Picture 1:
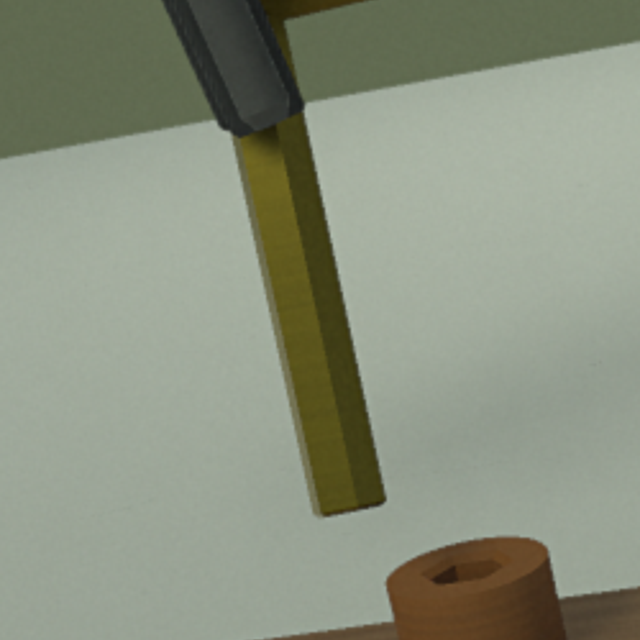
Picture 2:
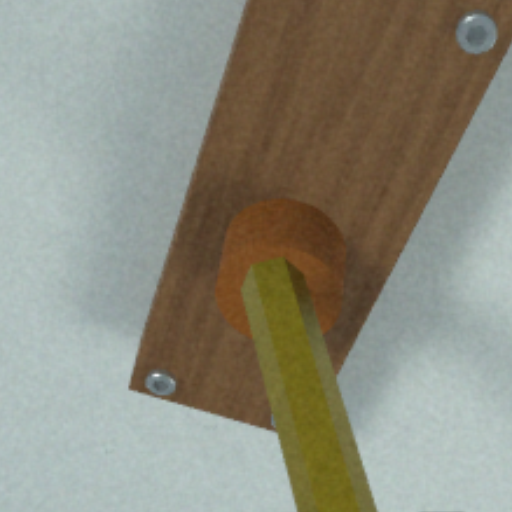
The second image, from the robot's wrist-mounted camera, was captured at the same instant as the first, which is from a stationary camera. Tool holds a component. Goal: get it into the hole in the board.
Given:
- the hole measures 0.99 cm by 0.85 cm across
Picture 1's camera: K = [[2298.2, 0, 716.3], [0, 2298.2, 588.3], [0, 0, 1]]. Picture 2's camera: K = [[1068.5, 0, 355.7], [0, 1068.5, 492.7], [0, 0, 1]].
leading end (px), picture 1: [350, 512]
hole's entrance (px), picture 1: [466, 566]
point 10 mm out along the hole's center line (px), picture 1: [450, 491]
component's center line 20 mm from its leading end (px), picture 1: [315, 349]
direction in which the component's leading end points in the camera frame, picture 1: [0.20, 0.98, 0.08]
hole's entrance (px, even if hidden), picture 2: [278, 298]
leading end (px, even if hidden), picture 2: [271, 279]
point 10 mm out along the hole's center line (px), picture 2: [273, 340]
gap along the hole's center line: 10.4 mm
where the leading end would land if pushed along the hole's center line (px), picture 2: [277, 235]
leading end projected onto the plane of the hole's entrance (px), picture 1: [369, 591]
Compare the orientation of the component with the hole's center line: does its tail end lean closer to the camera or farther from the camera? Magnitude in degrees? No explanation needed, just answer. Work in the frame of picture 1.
16° farther
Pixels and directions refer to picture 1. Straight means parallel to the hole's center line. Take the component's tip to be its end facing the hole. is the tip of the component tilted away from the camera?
no
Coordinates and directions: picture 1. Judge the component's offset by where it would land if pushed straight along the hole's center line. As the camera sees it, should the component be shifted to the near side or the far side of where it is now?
the far side
